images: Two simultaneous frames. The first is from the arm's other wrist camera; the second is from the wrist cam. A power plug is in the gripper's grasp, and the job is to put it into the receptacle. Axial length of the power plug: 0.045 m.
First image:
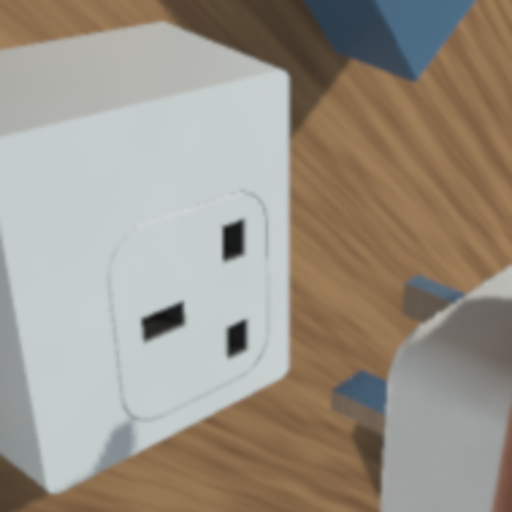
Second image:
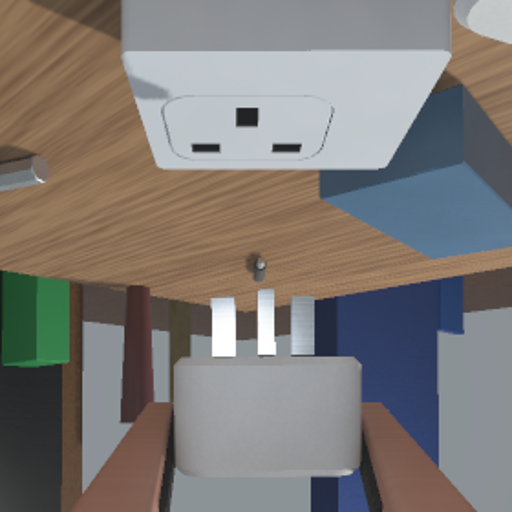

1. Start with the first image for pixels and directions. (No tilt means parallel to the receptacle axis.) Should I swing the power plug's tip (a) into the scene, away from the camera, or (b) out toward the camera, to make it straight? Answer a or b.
a
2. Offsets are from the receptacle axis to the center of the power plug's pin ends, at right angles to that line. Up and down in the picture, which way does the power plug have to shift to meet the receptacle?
Down
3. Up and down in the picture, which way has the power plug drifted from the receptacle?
Up
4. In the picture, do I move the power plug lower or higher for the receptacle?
Move it lower in the picture.
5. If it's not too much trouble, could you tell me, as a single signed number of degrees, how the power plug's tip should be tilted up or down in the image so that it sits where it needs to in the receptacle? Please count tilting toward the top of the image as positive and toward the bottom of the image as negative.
+4°
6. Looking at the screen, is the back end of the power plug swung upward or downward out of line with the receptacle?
upward
